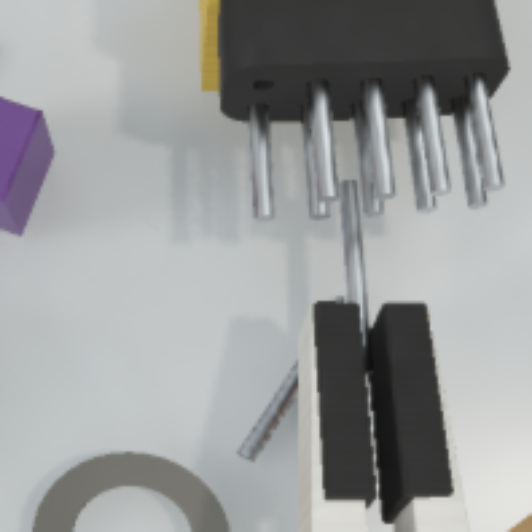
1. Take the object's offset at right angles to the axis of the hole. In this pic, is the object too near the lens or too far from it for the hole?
Too far
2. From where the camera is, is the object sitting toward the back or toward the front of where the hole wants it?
back
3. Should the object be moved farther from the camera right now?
No
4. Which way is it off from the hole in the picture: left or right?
Right
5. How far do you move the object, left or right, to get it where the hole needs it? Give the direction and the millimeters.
15.6 mm left
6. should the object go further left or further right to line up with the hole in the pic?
further left
